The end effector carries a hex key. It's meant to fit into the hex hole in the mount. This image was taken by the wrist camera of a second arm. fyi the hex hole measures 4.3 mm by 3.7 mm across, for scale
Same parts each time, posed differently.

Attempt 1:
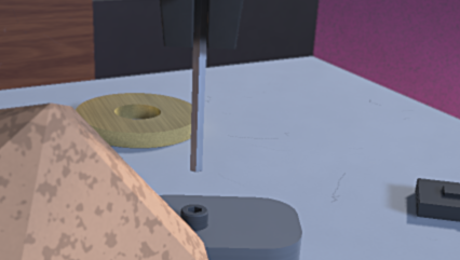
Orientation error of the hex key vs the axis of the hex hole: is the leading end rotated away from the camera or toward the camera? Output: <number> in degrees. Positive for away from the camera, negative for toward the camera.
0
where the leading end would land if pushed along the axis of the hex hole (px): (194, 209)
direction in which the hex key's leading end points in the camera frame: [-0.05, 0.88, 0.48]
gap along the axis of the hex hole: 12.0 mm

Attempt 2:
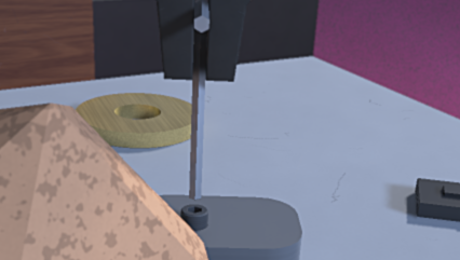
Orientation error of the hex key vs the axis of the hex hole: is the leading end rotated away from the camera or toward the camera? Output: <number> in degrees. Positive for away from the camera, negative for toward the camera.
0
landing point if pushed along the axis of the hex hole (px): (194, 209)
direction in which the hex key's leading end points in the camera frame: [-0.05, 0.88, 0.48]
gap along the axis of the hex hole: 3.7 mm

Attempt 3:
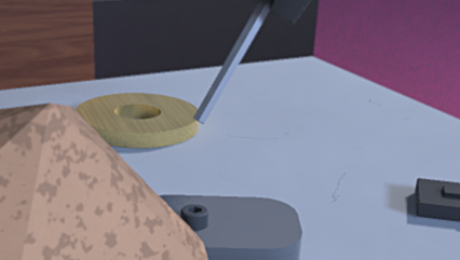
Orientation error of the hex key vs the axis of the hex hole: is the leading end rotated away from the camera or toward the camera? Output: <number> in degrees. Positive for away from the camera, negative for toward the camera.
-16
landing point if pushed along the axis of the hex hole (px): (195, 201)
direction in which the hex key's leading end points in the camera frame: [-0.51, 0.84, 0.17]
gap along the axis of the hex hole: 24.1 mm

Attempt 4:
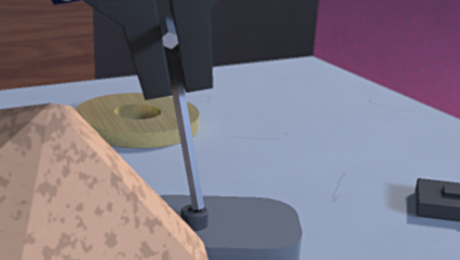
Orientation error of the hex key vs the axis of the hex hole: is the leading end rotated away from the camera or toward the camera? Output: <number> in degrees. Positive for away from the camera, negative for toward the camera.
+1
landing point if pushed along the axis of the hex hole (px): (198, 209)
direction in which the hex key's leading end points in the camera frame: [0.14, 0.86, 0.49]
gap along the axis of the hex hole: 0.4 mm

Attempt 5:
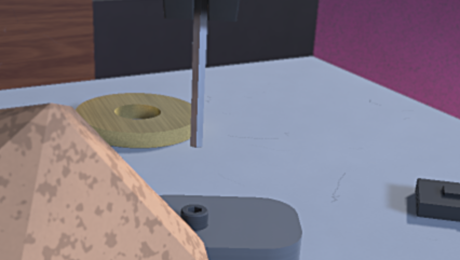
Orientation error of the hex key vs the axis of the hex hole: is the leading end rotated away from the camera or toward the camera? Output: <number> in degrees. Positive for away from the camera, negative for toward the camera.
0
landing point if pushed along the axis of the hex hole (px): (194, 206)
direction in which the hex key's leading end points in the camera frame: [-0.05, 0.88, 0.48]
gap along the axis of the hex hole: 18.2 mm

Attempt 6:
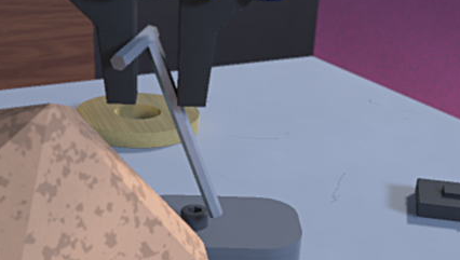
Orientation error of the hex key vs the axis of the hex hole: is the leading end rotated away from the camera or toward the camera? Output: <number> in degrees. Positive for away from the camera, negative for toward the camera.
+1
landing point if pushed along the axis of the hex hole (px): (216, 219)
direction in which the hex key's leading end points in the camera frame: [0.31, 0.83, 0.47]
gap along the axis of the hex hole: 1.2 mm

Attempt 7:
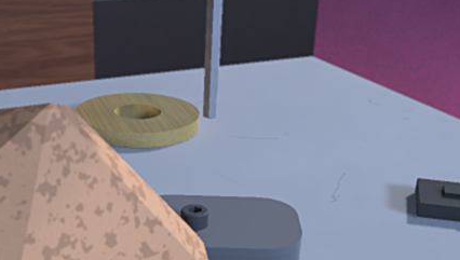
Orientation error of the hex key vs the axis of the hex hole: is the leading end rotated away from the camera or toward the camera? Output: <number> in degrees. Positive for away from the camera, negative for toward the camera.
+5
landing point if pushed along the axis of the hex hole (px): (205, 219)
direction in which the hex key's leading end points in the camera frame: [-0.05, 0.83, 0.55]
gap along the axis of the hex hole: 29.5 mm
